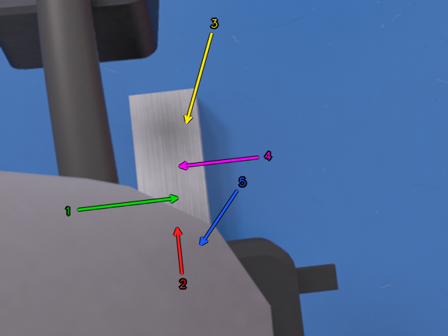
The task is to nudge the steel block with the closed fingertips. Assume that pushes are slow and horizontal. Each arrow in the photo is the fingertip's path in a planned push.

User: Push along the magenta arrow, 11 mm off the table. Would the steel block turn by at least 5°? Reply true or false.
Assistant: false
